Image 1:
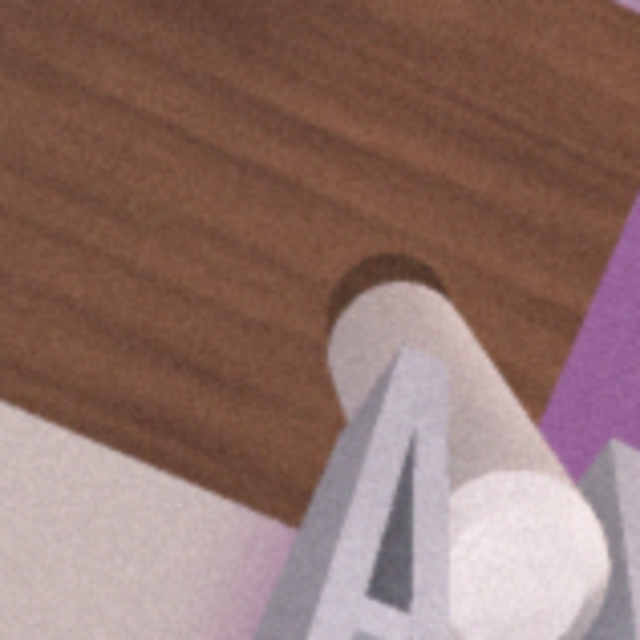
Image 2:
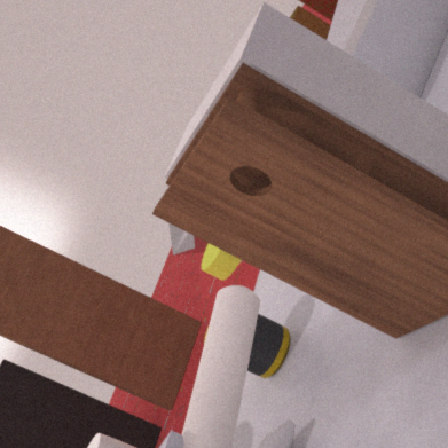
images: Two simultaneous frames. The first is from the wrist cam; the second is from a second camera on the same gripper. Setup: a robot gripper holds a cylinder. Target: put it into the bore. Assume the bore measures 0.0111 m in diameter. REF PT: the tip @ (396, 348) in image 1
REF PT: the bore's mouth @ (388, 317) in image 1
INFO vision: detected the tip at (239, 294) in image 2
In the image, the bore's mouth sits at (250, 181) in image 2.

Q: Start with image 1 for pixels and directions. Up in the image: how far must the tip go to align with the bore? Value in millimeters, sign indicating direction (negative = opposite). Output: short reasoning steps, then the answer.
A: Tip at (396, 348), bore at (388, 317)
Gap along the axis ≈ 32.2 mm
Pushed straight in, it lands at (323, 299)
Its miss has a component of 19.8 px up in the image
Scale that way ≈ 11.78 px/mm
Offset = 19.8 / 11.78 = 1.7 mm
Answer: -1.7
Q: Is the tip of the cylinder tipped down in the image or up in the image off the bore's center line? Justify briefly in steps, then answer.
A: Tip at (396, 348)
50 mm back along its center line: (510, 573)
If it were straight, that would be at (591, 478)
The difference has a component of 92.5 px down in the image
At about 20.75 px/mm, that's 92.5 / 20.75 = 4.5 mm
Its tail end leans asin(4.5 / 50) = 5° that way, so its tip points up in the image
Answer: Up
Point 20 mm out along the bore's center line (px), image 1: (437, 347)
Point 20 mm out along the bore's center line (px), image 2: (229, 242)
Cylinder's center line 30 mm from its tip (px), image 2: (212, 415)
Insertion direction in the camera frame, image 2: [0.28, -0.80, 0.53]
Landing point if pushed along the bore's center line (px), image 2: (271, 190)
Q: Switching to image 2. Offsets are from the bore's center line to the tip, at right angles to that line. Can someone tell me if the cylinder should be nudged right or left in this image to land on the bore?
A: It should be nudged left.
